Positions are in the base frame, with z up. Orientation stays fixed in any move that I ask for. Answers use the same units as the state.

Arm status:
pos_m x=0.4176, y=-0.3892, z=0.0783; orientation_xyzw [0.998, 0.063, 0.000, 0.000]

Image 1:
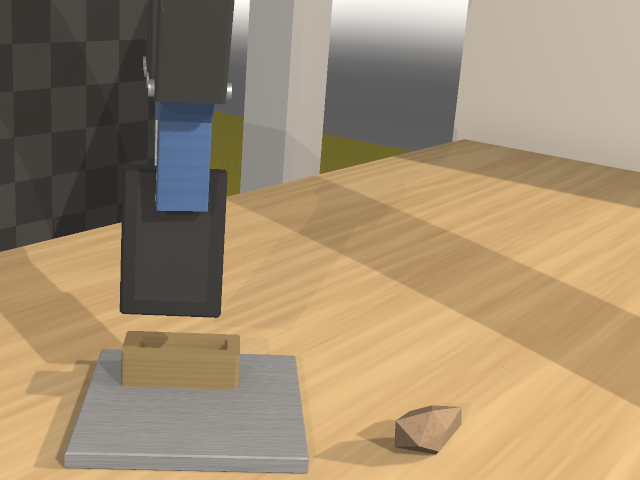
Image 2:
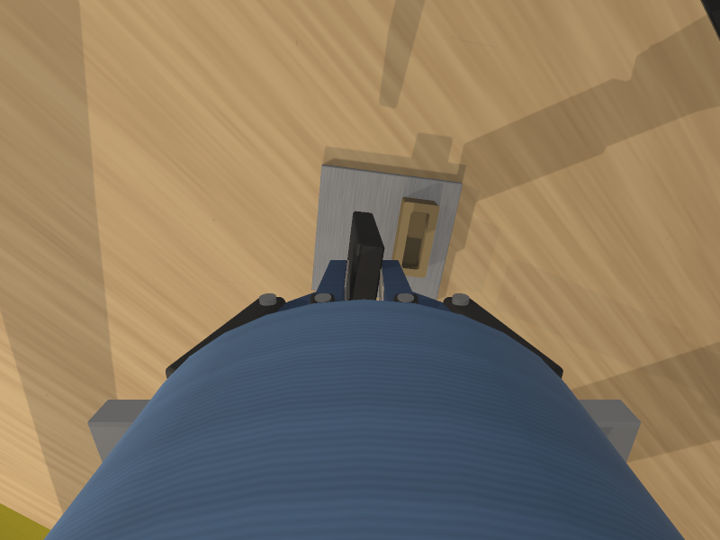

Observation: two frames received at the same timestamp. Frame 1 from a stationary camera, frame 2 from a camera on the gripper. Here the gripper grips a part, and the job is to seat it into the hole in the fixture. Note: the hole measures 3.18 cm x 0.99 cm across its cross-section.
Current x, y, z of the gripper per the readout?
x=0.4176, y=-0.3892, z=0.0783
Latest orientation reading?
[0.998, 0.063, 0.000, 0.000]
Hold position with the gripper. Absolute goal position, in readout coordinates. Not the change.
x=0.4176, y=-0.3892, z=0.0783
